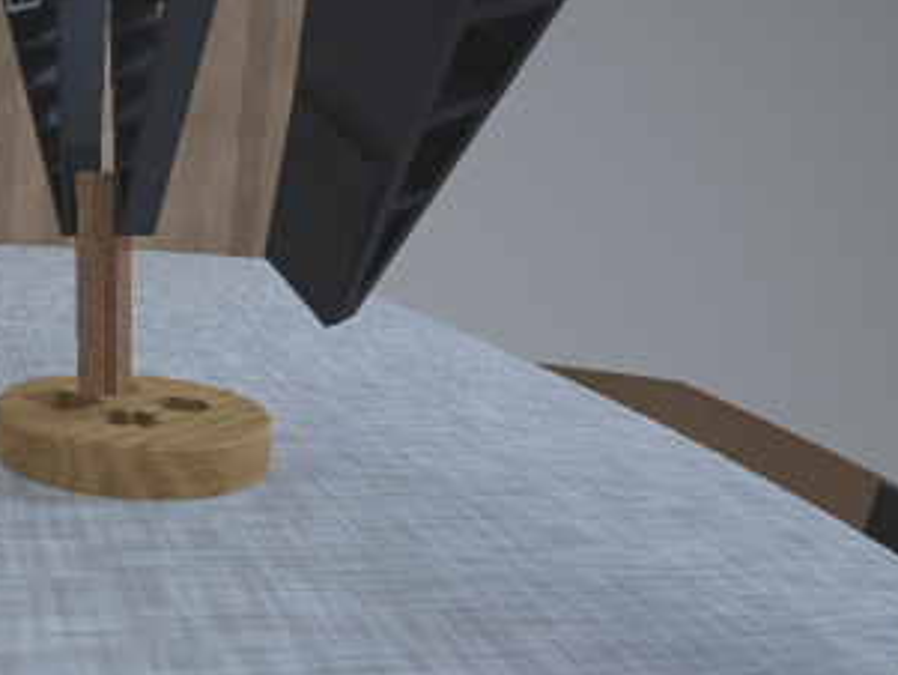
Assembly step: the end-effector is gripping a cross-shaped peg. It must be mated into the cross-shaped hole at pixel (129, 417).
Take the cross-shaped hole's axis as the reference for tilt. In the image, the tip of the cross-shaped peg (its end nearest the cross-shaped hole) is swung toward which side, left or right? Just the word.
right
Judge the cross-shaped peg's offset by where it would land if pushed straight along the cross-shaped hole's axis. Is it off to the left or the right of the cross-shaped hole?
left
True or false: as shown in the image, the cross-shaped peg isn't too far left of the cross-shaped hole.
False
